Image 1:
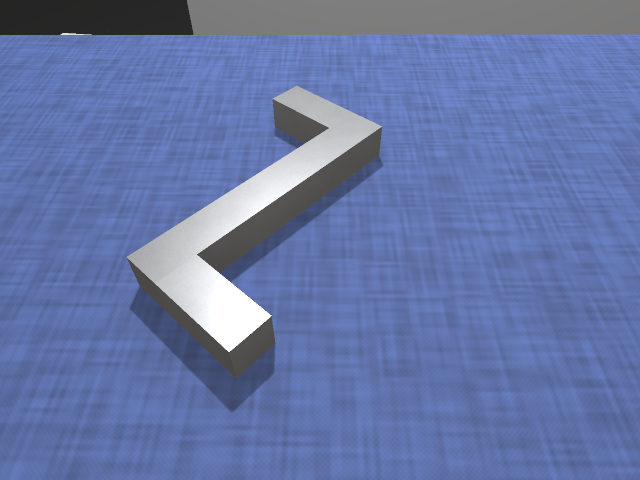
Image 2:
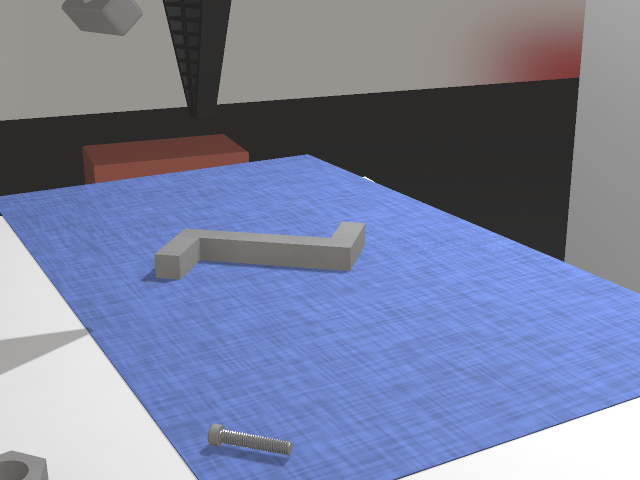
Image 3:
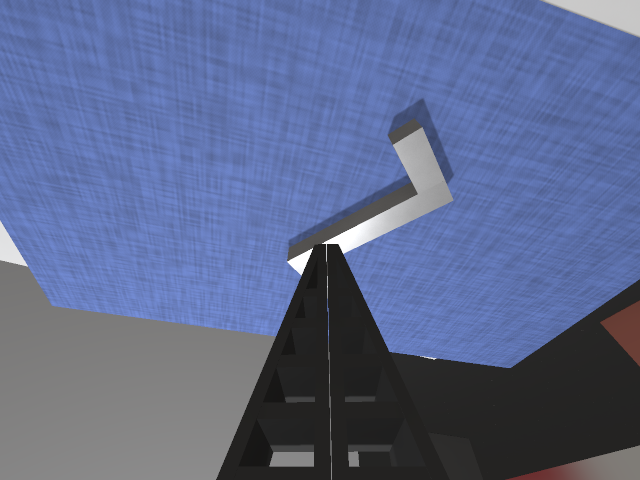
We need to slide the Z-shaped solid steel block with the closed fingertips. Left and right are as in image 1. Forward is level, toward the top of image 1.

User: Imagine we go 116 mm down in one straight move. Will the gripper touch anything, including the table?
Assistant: No.
